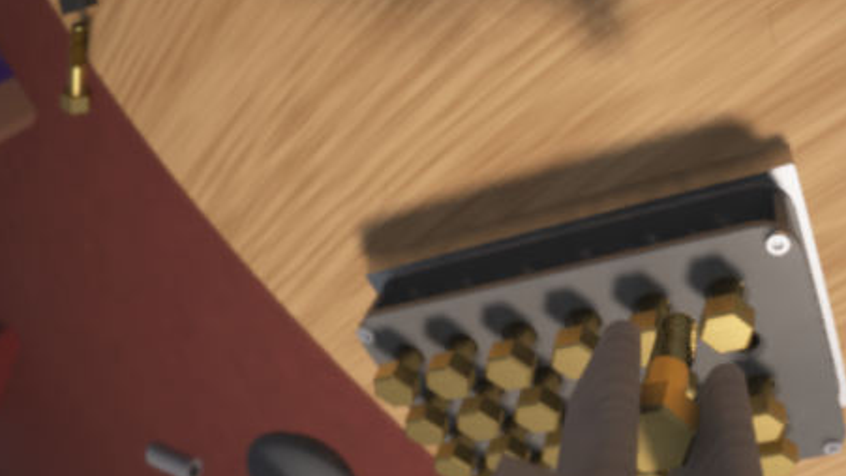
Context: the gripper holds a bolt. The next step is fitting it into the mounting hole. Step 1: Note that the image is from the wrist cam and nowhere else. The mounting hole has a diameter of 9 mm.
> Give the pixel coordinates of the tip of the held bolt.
(678,328)
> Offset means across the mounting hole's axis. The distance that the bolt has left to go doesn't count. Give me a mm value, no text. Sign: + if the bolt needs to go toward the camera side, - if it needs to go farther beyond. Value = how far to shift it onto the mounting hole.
-40.5
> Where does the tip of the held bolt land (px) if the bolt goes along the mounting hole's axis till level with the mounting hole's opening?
(688,218)
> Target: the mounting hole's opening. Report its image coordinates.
(744,344)
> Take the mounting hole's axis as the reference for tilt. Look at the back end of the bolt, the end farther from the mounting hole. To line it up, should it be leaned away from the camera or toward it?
Away
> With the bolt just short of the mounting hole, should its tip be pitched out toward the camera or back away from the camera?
Out toward the camera
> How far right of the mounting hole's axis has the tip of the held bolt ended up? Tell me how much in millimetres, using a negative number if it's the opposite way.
-15.2
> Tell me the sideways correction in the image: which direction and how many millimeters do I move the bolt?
Right, 15.2 mm
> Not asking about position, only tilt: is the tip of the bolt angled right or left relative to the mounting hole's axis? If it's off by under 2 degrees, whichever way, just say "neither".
right
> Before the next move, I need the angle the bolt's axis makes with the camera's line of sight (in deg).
30.1 degrees
